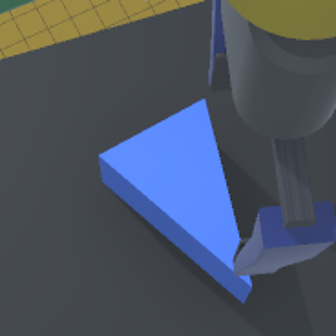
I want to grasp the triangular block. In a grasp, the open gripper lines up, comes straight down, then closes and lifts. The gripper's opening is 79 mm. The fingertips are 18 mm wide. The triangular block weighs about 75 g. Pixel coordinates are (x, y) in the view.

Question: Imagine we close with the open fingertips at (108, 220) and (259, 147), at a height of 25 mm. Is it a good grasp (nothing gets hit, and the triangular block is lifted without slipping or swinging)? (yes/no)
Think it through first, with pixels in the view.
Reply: Way in: clear.
The fingers overlap it by 10 mm from their tips.
Width at the pads: 43 mm
Once gripped, the pads press on it about 20° from head-on.
Weight: about 75 g
Center of mass: (182, 191), 1 mm horizontally from the middle of where it's gripped
The pads can hold that.
Answer: yes
